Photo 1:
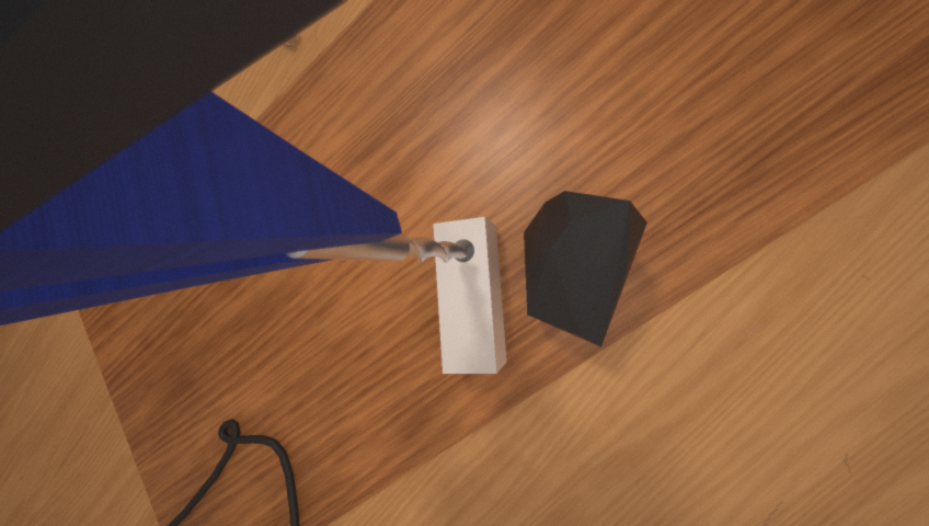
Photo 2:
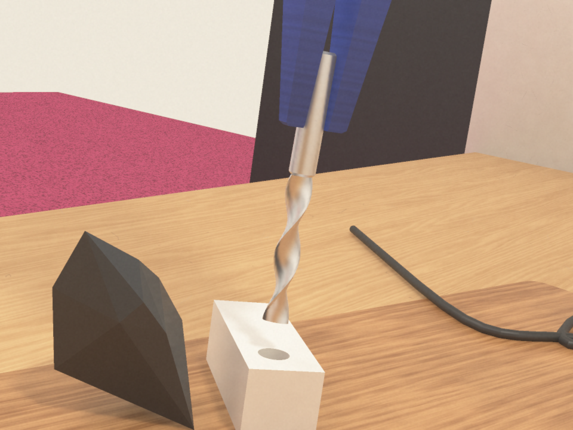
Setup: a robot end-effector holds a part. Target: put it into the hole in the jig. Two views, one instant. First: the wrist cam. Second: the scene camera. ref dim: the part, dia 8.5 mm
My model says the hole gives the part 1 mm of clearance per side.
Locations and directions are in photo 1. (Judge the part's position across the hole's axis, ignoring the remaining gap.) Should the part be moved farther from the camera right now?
Yes

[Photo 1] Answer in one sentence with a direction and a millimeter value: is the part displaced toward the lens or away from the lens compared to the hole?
It is displaced 1 mm toward the lens.

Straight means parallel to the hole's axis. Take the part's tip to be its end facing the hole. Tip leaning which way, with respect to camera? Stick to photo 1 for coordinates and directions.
Toward the camera.

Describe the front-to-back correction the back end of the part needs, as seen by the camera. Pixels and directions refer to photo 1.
Leaning toward the camera

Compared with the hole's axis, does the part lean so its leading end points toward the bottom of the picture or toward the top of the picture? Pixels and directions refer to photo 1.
Up

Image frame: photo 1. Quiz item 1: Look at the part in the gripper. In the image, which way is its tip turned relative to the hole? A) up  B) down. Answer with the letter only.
A

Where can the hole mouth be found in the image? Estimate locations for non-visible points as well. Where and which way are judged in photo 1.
(463, 250)

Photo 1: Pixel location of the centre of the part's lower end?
(457, 253)

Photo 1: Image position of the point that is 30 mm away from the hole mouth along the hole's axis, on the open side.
(438, 243)

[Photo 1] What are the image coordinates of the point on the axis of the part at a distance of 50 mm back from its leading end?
(394, 246)

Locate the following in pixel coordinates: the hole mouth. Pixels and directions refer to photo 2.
(273, 354)

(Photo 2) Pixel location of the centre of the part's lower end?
(275, 321)

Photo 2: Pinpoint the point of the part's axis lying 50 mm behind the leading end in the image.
(302, 169)

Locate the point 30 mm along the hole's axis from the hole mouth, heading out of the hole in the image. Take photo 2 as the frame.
(286, 264)

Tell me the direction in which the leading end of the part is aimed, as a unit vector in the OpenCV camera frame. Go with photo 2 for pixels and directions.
[-0.17, 0.97, 0.16]

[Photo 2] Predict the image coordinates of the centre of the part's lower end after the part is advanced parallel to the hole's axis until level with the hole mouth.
(270, 351)

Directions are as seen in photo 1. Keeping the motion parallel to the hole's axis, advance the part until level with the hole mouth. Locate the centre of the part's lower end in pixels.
(464, 255)

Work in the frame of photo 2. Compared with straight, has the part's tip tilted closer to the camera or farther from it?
Closer to the camera.

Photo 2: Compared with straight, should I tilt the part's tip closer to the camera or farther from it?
Farther from the camera.

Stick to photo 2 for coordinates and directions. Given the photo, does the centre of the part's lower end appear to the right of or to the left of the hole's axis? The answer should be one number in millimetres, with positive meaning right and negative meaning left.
-1
